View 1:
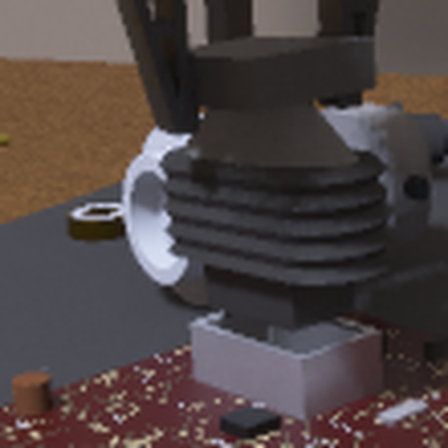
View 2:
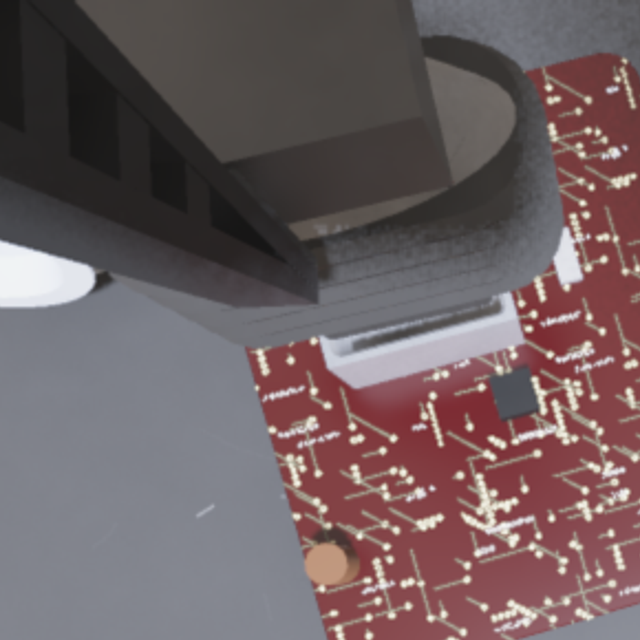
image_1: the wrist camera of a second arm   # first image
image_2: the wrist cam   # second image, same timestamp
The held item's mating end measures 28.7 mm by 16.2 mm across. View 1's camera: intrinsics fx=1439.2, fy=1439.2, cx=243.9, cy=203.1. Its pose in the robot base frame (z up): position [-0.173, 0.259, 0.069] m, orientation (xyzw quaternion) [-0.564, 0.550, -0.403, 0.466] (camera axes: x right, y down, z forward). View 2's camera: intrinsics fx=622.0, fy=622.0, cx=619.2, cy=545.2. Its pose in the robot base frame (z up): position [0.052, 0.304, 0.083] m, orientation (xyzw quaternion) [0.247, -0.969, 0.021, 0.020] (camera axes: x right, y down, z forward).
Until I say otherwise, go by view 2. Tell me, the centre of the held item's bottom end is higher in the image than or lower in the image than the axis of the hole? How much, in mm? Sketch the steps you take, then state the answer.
Tip at (402, 278), hole at (406, 284)
Gap along the axis ≈ 3.4 mm
Pushed straight in, it lands at (408, 287)
Its miss has a component of 2.4 px down in the image
Scale that way ≈ 5.62 px/mm
Offset = 2.4 / 5.62 = 0.4 mm
So: 0.4 mm lower
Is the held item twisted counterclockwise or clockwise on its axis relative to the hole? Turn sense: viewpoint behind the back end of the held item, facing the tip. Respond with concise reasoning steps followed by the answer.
Across its tip, its midline runs from (324, 296) to (480, 259)
Matched to the hole, that would run from (325, 300) to (479, 255)
So it's rolled about 3° clockwise
So: clockwise
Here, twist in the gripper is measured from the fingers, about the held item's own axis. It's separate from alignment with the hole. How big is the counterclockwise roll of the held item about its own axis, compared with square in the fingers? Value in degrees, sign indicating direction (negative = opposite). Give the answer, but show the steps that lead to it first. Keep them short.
Across its tip, its midline runs from (324, 296) to (480, 259)
Square in the fingers, that would run from (322, 283) to (482, 272)
So it's rolled about 9° counterclockwise
So: +9
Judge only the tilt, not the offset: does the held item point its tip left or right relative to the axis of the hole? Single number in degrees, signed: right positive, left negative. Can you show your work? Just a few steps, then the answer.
Tip at (402, 278)
50 mm back along its center line: (202, 32)
If it were straight, that would be at (234, 21)
The difference has a component of 33.0 px left
At about 11.5 px/mm, that's 33.0 / 11.5 = 2.9 mm
Its back end leans asin(2.9 / 50) = 3° that way, so its tip points right
So: +3
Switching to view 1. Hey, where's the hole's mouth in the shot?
(283, 326)
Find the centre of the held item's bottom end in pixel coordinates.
(281, 311)
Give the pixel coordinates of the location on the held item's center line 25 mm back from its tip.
(269, 190)
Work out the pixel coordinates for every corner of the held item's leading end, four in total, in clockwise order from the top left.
(210, 309), (269, 292), (354, 312), (294, 332)
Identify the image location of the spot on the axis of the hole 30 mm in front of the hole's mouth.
(275, 182)
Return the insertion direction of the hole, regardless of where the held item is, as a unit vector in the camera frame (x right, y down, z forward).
[0.06, 0.97, 0.24]
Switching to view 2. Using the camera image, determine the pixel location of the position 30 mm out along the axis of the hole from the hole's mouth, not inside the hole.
(337, 178)
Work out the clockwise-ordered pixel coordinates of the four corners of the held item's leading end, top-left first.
(314, 252), (470, 215), (490, 303), (334, 340)
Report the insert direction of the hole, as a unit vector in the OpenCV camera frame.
[-0.05, 0.03, 1.00]
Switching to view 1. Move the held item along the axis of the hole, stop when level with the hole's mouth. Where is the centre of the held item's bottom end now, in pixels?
(281, 327)
